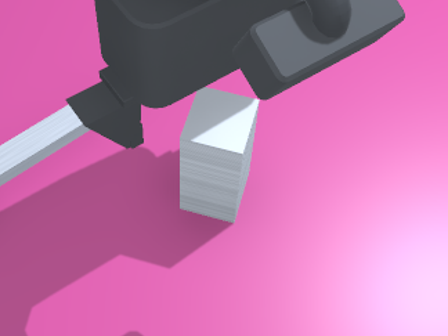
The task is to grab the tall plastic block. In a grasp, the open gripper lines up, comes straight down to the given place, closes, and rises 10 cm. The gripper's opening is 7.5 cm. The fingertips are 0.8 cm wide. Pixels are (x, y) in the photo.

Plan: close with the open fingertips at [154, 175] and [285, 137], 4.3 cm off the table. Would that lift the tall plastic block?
Yes
